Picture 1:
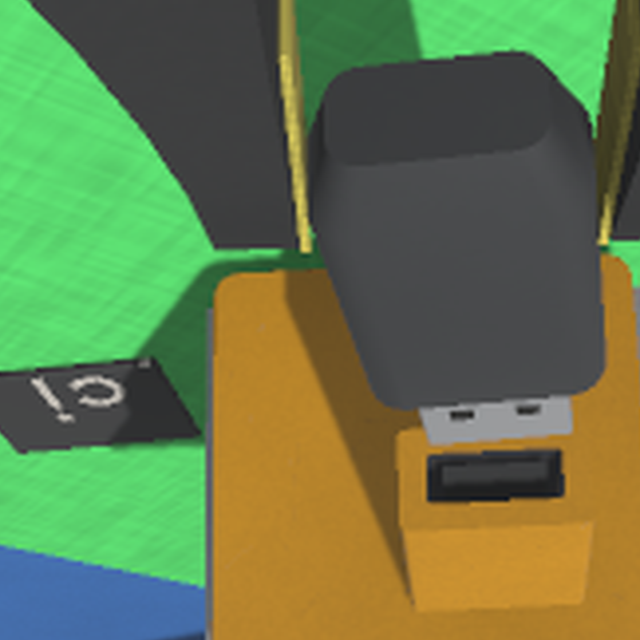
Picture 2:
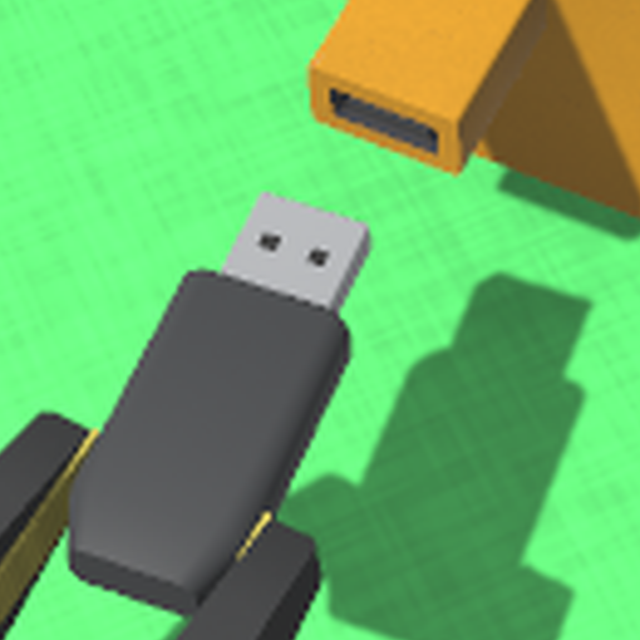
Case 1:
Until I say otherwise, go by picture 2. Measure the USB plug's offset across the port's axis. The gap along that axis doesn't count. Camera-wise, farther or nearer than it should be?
Nearer
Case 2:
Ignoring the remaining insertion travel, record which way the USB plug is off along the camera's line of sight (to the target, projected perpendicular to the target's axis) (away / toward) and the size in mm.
Toward, 0.7 mm
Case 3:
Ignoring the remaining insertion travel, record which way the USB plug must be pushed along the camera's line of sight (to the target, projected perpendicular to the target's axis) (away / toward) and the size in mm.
Away, 0.7 mm
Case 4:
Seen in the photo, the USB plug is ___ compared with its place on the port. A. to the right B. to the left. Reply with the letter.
B
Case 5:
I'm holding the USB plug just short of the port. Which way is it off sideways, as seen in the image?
Left.
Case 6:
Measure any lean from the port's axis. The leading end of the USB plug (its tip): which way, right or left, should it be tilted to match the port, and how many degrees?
Right, 4°
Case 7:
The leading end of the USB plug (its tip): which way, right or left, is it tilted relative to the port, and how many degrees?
Left, 4°
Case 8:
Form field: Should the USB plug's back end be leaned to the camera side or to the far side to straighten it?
The back end should be leaned 3° to the far side.
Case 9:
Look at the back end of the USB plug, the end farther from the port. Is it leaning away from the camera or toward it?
Toward it
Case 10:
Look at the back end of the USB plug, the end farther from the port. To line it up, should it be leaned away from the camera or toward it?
Away
